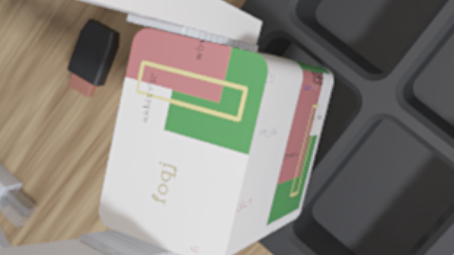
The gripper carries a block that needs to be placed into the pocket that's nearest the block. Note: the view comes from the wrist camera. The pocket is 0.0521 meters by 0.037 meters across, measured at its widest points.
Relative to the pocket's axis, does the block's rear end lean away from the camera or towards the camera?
towards

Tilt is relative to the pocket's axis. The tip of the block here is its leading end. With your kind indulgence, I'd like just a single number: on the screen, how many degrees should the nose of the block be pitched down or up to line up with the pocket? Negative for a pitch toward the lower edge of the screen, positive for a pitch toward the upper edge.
+4°

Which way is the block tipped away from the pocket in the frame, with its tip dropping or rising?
dropping

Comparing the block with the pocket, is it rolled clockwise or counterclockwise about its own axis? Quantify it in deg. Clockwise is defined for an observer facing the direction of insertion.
24 deg counterclockwise

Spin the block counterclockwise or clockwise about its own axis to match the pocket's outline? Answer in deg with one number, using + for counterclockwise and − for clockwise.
-24

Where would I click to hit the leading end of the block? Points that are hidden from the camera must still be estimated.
[264, 134]

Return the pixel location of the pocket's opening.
[272, 125]

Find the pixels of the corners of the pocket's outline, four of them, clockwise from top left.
[275, 30], [362, 99], [269, 216], [192, 149]

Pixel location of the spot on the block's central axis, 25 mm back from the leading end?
[237, 137]

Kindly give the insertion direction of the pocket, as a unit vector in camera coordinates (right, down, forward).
[0.40, -0.13, 0.91]

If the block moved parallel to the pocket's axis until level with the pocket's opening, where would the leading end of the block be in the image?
[274, 130]

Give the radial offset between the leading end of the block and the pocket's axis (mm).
2
